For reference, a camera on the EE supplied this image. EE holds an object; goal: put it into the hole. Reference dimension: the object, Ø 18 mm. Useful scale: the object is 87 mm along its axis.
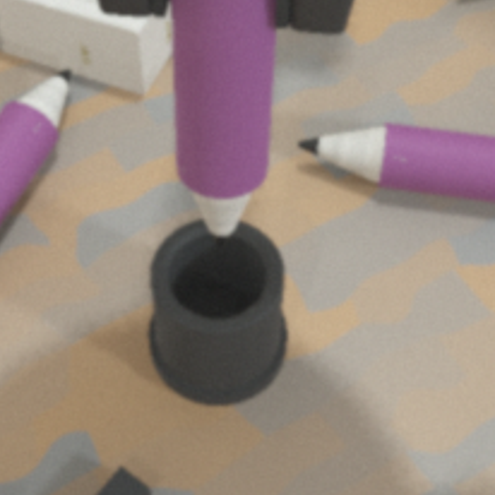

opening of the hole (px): [217, 271]
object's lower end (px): [221, 244]
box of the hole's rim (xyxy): [167, 230, 267, 315]
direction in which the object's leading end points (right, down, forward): [-0.01, 0.73, 0.68]
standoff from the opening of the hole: 11 mm
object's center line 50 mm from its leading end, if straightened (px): [220, 80]
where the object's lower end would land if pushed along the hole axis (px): [221, 273]

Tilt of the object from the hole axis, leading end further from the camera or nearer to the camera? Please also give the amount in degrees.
nearer, 7°

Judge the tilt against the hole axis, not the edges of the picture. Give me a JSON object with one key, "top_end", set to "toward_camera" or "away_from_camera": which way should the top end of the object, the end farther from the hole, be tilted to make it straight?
{"top_end": "toward_camera"}

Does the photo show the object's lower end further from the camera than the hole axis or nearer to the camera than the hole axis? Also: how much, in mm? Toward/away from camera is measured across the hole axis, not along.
nearer, 1 mm

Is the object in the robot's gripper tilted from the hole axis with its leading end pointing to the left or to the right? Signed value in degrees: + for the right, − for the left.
-1
